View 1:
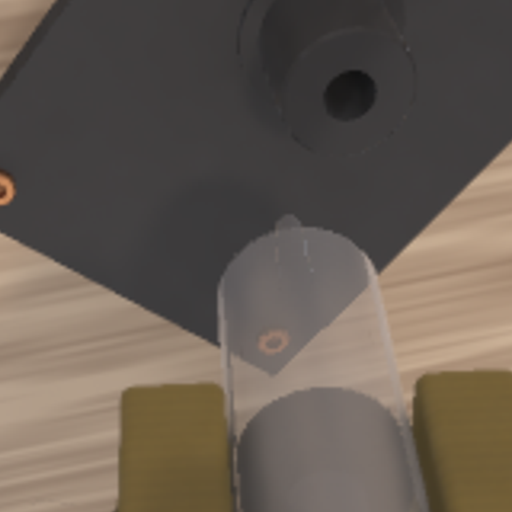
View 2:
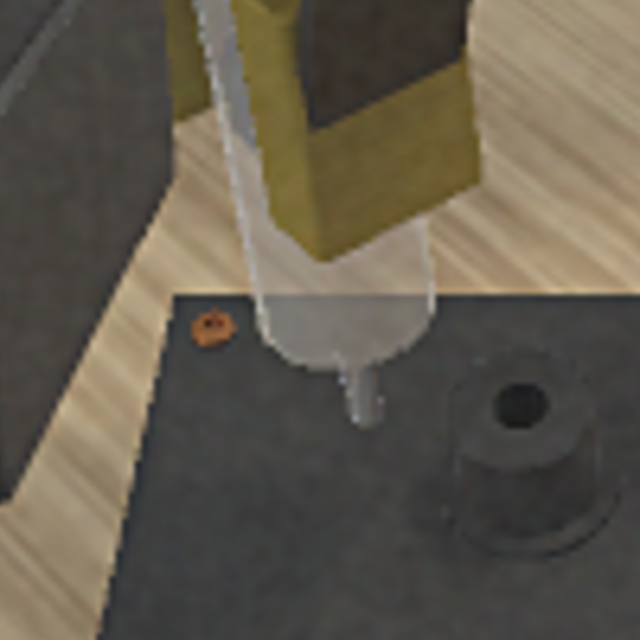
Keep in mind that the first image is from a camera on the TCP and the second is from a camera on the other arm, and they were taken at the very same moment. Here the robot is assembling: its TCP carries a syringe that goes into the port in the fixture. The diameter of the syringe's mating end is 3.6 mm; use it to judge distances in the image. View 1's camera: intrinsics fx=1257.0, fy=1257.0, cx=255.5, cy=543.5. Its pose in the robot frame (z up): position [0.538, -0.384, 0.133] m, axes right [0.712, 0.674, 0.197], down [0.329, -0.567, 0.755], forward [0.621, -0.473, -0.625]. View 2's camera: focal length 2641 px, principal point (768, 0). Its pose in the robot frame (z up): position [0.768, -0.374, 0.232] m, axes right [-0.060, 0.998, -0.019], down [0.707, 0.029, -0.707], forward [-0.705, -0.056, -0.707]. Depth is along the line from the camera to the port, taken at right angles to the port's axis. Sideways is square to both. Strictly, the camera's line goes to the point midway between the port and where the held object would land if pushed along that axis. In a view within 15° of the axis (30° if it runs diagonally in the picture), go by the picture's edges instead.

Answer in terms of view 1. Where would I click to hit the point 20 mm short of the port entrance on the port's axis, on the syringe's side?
(400, 207)

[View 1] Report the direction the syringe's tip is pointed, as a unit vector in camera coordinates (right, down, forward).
[-0.06, -0.71, 0.71]

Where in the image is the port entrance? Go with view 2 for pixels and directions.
(520, 406)

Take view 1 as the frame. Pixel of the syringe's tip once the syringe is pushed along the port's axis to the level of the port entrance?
(282, 210)

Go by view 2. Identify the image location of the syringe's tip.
(366, 415)

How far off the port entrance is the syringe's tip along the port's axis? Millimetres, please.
3.0 mm

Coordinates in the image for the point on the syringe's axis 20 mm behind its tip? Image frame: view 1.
(303, 331)

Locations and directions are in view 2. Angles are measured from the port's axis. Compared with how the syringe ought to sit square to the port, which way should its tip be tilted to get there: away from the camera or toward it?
Away from the camera

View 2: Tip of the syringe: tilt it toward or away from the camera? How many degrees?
Away, 10°

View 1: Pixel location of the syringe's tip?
(288, 226)

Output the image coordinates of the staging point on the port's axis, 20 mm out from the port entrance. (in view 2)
(502, 279)

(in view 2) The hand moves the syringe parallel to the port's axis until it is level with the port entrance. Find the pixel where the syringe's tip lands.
(370, 433)

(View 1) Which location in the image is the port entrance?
(349, 96)

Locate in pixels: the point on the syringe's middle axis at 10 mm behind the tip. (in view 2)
(353, 340)

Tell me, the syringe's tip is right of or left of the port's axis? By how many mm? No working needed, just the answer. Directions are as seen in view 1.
11.3 mm left

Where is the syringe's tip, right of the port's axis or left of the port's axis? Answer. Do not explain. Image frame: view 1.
Left

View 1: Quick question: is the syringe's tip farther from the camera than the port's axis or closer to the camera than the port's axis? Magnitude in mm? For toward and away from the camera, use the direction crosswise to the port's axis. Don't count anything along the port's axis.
9.9 mm farther

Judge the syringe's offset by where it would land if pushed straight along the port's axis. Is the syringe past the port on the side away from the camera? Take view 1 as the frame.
Yes
